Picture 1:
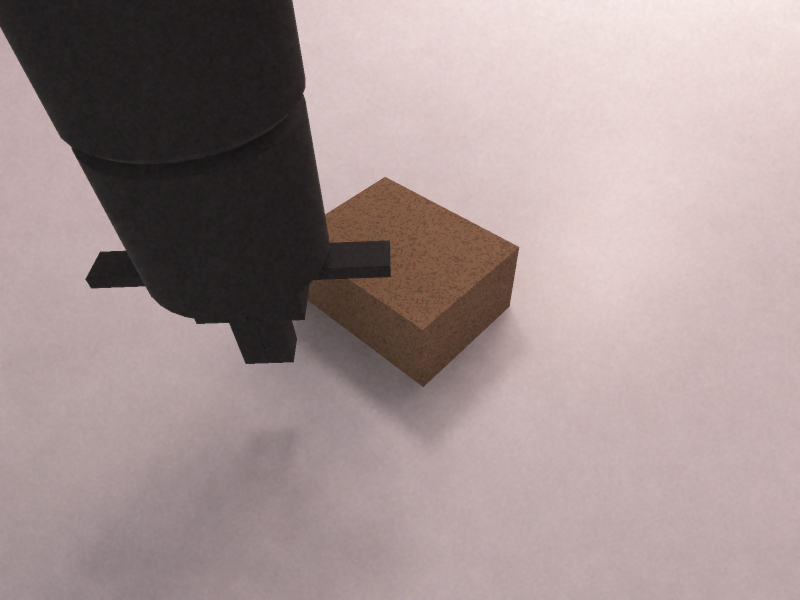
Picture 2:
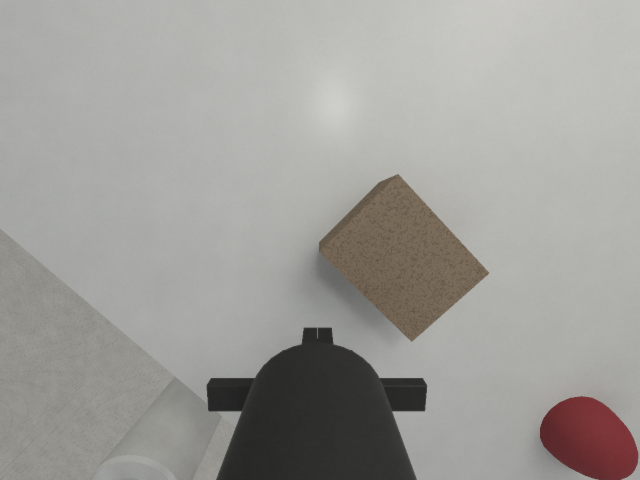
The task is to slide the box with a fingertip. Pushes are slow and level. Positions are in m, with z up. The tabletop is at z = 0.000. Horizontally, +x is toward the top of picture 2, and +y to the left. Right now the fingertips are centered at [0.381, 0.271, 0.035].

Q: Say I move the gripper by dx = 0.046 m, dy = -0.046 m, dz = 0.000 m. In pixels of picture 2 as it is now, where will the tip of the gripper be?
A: [378, 278]

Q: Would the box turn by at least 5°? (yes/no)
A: no
